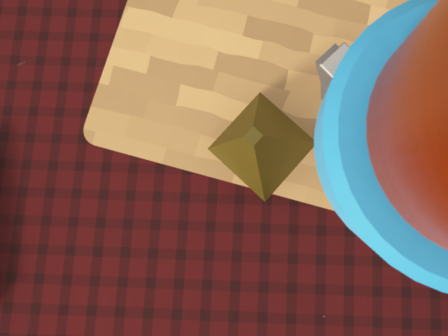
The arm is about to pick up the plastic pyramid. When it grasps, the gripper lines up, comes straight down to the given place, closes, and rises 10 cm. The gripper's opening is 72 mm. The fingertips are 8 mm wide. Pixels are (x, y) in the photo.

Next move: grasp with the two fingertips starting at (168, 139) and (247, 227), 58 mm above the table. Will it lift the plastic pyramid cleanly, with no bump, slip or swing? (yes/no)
no
